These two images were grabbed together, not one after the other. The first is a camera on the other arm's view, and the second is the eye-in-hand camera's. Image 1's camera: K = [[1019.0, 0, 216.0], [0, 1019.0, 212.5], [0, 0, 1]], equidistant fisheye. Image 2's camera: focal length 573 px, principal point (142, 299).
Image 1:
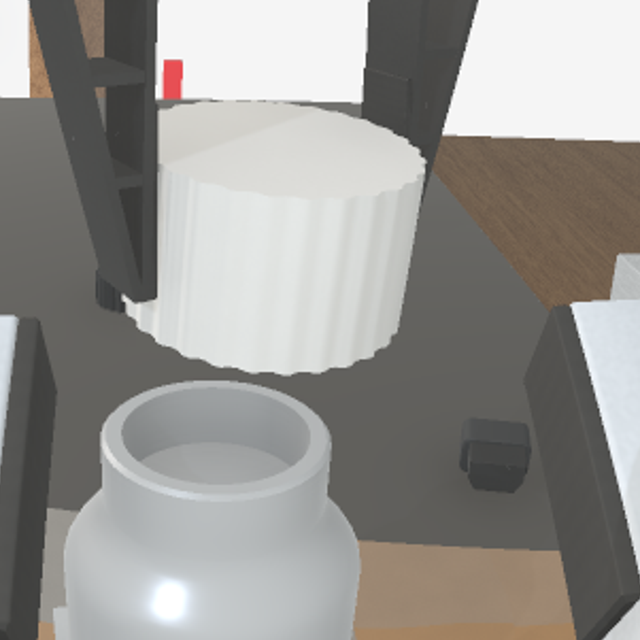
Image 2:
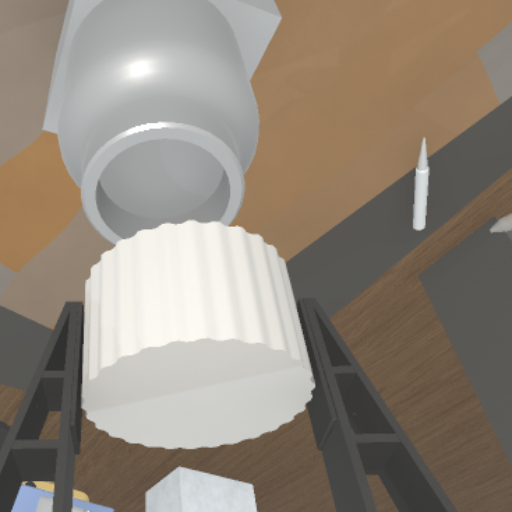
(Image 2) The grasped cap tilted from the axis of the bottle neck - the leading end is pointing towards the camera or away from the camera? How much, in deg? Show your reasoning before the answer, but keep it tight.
If it were straight, the grasped cap would be seen about 47° from end-on
It's seen about 52° from end-on
Its rear end leans 52 - 47 = 5° away from the camera, so its leading end points towards the camera
Answer: 5° towards
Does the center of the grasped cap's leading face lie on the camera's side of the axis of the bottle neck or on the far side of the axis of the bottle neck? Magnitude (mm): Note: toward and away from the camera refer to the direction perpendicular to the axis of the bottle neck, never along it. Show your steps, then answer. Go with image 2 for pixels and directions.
Image 2: leading end at (186, 292), bottle neck at (162, 198)
Image 1: leading end at (261, 301), bottle neck at (216, 432)
Let g be the gap along the axis, d the offset away from image 2's camera, and s the offset to the right in image 2
s ≈ 3.9 mm
In image 2 it looks 23.7 mm out along the axis: 0.61 g + 0.79 d - 0.02 s = 23.7
In image 1 it looks 23.9 mm out along the axis: 0.86 g - 0.4 d + 0.32 s = 23.9
Solving: g = 29.7 mm, d = 7.2 mm
Answer: 7.2 mm to the far side
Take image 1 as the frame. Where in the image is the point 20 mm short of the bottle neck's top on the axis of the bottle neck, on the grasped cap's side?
(219, 340)
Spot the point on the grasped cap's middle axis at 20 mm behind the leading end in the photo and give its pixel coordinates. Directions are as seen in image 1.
(273, 199)
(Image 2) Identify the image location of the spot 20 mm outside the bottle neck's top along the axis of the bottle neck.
(166, 247)
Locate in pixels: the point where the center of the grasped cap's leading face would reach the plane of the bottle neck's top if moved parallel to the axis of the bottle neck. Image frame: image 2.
(178, 216)
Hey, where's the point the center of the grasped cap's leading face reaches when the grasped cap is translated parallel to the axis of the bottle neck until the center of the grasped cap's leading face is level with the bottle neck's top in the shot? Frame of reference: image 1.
(254, 441)
